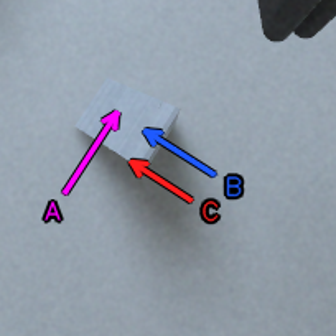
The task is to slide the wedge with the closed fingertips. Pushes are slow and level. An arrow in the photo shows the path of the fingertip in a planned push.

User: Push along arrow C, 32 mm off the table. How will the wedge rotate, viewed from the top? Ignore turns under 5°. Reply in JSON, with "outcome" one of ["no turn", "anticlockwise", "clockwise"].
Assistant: {"outcome": "clockwise"}
